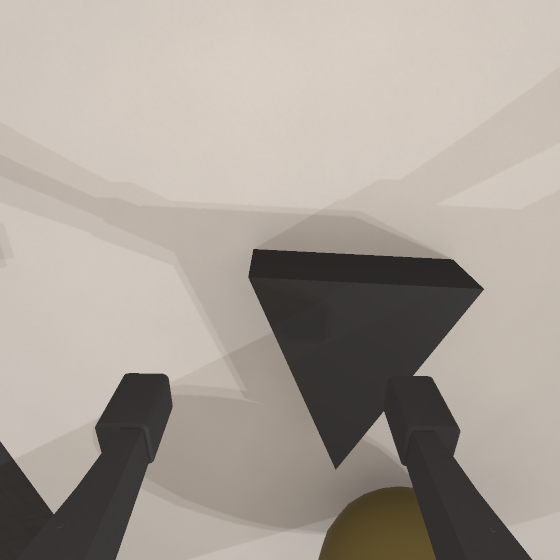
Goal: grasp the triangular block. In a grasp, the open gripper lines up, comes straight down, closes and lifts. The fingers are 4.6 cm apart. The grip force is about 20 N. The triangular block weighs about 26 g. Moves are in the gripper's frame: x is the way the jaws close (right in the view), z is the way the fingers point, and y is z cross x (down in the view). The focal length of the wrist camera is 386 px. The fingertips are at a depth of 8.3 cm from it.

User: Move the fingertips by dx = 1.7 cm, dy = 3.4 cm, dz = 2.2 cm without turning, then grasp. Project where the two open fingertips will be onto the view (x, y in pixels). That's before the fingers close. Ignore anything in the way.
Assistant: (257, 428) and (407, 430)

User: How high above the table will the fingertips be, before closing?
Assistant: 0.9 cm

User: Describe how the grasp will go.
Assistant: It's held firmly, and lifts cleanly.
